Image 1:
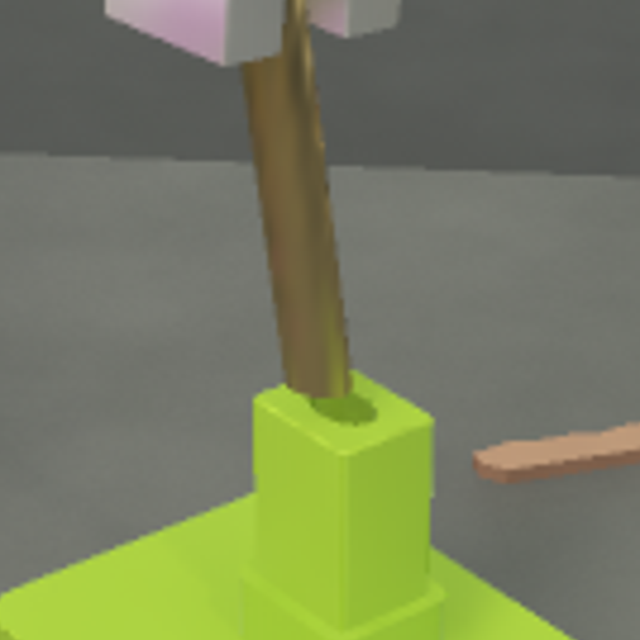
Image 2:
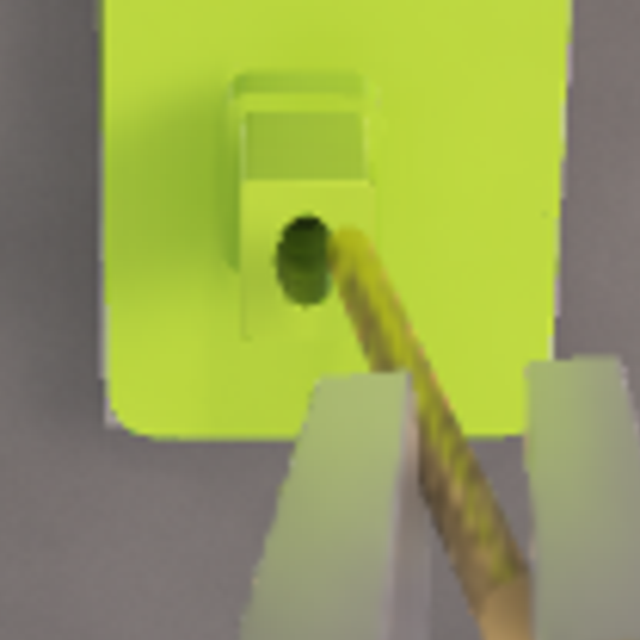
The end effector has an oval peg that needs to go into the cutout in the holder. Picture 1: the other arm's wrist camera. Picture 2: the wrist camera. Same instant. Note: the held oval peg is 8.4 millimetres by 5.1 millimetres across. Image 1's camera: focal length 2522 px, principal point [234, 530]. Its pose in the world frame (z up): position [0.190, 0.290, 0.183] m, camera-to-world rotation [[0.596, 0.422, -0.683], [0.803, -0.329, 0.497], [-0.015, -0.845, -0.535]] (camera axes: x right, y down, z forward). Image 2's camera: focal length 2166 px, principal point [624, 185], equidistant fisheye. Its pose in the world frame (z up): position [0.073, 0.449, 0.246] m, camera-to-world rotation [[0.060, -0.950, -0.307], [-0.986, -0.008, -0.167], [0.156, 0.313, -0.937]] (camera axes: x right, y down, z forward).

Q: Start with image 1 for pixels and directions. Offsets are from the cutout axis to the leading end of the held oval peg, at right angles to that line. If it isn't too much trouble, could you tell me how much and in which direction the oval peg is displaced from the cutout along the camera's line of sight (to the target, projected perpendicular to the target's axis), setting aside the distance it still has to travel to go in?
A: 4.1 mm toward the camera
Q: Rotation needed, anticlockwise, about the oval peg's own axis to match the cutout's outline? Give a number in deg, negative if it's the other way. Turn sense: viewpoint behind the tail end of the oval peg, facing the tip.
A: -20.1
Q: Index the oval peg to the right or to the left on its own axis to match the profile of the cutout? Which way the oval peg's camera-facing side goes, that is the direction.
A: Left
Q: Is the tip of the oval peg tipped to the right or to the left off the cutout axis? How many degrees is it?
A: 6.5° right
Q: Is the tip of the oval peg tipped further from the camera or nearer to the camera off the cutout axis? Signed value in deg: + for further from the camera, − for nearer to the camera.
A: 3.4
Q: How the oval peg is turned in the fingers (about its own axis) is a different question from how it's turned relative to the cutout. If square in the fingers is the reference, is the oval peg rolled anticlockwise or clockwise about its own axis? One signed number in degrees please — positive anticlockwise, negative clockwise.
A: 13.1
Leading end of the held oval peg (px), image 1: [319, 384]
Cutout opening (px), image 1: [342, 405]
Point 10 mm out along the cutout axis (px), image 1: [343, 327]
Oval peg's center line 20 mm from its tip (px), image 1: [297, 225]
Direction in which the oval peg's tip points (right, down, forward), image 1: [0.13, 0.81, 0.58]
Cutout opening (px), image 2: [306, 262]
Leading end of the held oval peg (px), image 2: [354, 265]
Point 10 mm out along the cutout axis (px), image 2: [308, 298]
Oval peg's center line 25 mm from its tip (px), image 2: [402, 372]
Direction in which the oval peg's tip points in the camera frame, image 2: [-0.28, -0.34, 0.90]
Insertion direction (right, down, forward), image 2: [-0.16, -0.31, 0.94]
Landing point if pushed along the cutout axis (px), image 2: [352, 247]
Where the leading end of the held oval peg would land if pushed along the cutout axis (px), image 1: [318, 423]
